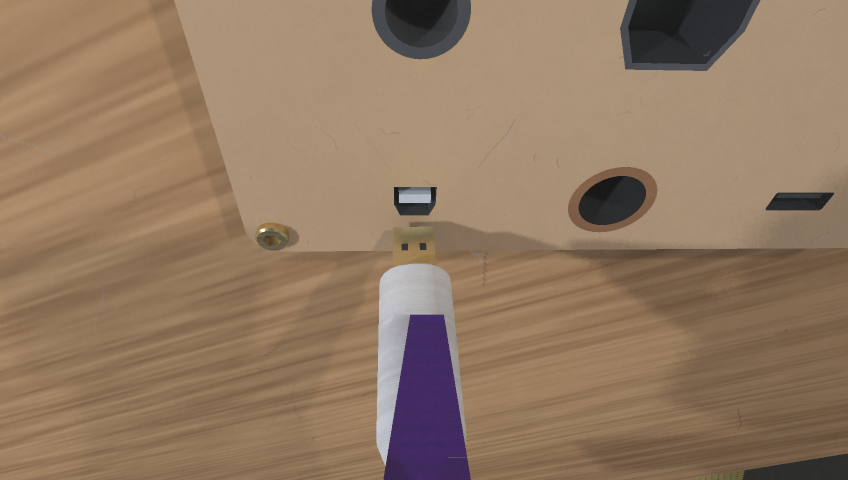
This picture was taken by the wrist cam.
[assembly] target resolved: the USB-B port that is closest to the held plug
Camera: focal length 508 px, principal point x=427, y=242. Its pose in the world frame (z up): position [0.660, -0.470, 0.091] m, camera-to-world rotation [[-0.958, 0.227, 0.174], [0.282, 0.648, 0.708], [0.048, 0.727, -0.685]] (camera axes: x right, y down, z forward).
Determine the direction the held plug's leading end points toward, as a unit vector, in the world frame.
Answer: [0.00, 0.00, -1.00]

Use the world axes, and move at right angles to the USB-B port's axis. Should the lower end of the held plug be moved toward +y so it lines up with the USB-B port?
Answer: no

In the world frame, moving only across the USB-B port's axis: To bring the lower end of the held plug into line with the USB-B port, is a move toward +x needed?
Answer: no

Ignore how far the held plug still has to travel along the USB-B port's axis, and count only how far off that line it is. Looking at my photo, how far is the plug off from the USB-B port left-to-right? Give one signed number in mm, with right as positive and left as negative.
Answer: -0.6 mm

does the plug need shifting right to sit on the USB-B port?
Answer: yes

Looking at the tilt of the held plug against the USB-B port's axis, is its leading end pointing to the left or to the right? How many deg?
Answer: 0°

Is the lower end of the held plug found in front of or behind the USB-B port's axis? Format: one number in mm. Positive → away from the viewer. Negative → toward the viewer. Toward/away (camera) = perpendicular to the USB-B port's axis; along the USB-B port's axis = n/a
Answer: 7.8

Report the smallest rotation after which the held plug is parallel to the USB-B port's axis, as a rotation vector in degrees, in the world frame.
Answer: [0, 0, 0]

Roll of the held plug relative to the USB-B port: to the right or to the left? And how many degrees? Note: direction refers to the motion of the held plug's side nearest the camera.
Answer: left, 2°

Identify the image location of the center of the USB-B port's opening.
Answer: x=414, y=201

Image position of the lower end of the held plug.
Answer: x=413, y=238

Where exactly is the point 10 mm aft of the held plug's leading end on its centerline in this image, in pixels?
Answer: x=414, y=276

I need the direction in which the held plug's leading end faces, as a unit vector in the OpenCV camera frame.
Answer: [-0.05, -0.73, 0.68]

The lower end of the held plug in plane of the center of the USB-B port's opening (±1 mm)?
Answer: no

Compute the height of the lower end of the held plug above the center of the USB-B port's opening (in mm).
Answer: 2.7 mm

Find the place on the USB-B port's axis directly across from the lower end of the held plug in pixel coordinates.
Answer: x=415, y=210
